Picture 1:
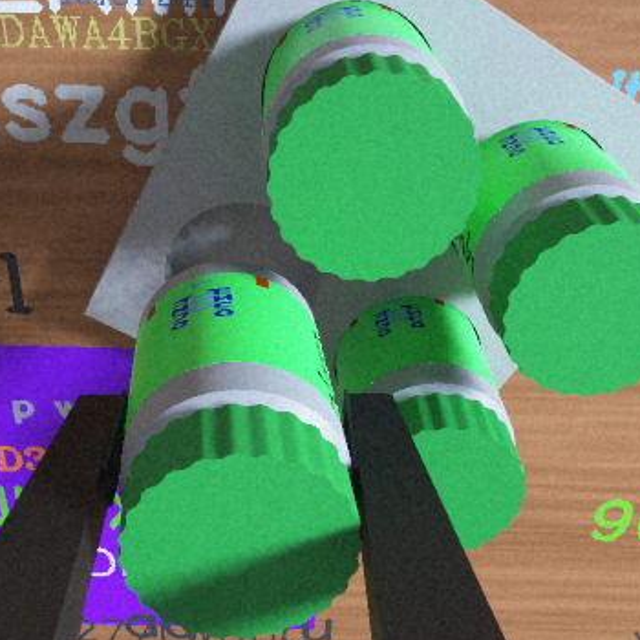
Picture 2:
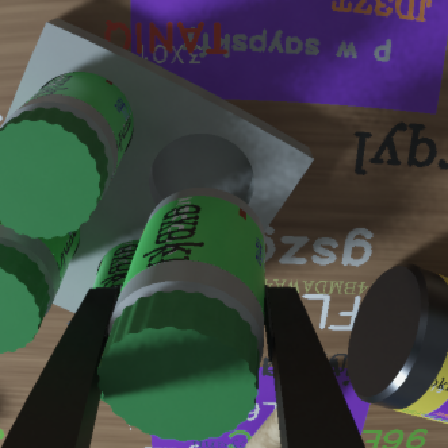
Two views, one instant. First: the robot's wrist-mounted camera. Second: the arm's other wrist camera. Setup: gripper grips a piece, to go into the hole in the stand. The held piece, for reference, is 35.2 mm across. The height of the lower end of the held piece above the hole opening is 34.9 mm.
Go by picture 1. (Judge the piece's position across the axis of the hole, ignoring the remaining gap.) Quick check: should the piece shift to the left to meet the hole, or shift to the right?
It should shift to the right.

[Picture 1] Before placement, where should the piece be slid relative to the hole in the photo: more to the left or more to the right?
It should be slid more to the right.

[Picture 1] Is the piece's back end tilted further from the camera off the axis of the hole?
No

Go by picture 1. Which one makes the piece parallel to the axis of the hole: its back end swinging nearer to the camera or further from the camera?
Further

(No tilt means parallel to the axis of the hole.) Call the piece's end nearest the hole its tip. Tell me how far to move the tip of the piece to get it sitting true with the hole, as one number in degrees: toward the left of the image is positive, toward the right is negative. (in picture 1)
-4.3°

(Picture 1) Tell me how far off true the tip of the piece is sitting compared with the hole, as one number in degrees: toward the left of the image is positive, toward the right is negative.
4.3°

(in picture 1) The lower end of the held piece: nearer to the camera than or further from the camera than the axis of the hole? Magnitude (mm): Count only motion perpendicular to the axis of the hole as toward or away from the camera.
Nearer, 3.0 mm

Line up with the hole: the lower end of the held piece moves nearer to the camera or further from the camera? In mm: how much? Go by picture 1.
Further, 3.0 mm
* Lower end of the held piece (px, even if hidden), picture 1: (227, 340)
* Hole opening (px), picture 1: (242, 278)
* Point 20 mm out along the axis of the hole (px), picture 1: (239, 318)
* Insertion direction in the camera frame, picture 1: [0.02, -0.57, 0.82]
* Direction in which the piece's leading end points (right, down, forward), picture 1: [-0.06, -0.55, 0.83]
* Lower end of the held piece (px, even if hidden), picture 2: (205, 238)
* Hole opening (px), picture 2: (201, 183)
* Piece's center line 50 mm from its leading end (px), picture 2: (183, 351)
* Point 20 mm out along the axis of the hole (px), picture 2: (200, 207)
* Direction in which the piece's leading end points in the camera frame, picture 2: [0.10, -0.59, 0.80]
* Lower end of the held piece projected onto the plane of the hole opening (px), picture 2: (207, 191)
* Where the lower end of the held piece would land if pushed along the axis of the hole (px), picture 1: (234, 265)
